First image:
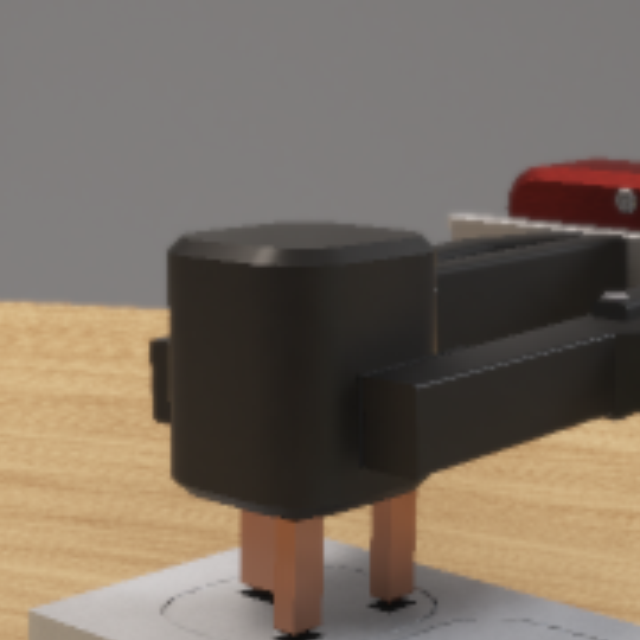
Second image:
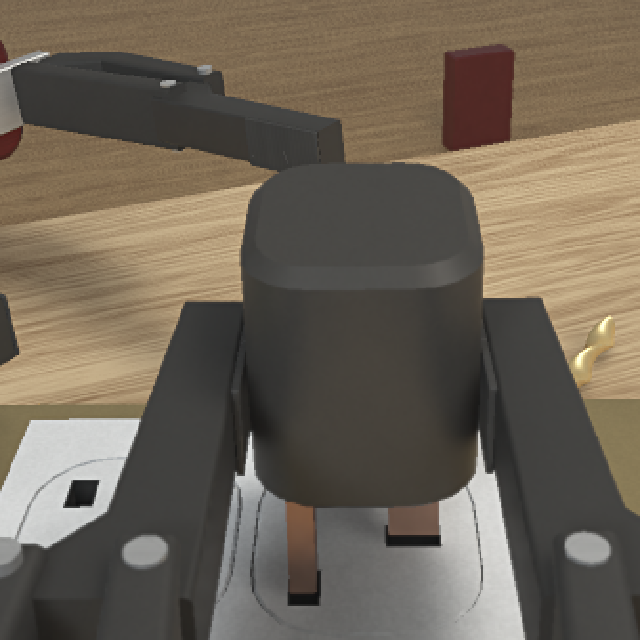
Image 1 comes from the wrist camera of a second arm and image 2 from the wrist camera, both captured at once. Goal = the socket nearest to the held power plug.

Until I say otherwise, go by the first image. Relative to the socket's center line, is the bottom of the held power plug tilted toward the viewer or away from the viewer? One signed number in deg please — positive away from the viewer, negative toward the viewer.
0

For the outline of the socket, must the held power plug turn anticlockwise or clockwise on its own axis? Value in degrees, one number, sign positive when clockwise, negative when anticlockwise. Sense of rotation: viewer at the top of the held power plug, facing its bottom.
0
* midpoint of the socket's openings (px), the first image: (301, 606)
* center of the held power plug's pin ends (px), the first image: (300, 598)
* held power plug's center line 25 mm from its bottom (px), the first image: (302, 443)
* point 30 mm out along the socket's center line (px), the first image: (302, 419)
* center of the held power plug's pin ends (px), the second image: (366, 529)
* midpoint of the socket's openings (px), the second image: (366, 536)
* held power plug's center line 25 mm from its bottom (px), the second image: (364, 400)
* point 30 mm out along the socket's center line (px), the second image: (364, 381)
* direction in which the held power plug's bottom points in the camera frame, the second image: [0.02, 0.90, 0.43]
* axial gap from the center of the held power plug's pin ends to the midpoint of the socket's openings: 1.4 mm
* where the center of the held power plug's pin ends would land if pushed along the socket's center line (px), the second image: (366, 535)
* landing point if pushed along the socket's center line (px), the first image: (300, 606)
